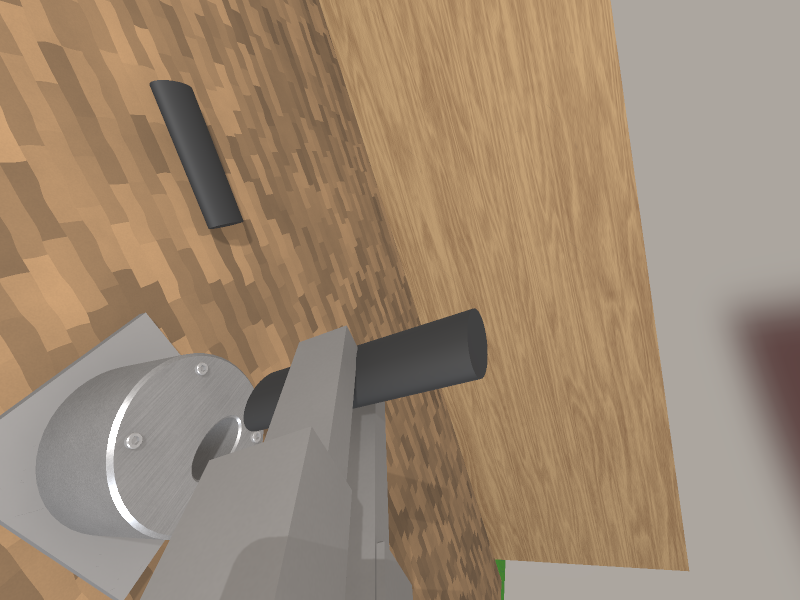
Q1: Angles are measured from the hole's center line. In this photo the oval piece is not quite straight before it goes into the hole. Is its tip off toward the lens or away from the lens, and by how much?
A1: Away from the lens, 5.1°

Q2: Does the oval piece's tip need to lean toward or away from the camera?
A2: It needs to lean toward the camera.

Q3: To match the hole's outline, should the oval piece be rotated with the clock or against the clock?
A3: against

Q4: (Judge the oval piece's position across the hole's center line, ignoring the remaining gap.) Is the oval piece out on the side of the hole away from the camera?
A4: No

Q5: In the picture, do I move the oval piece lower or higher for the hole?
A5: Move it lower in the picture.

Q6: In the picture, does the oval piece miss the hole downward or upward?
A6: It misses upward in the picture.

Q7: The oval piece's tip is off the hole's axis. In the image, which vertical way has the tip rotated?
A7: Down
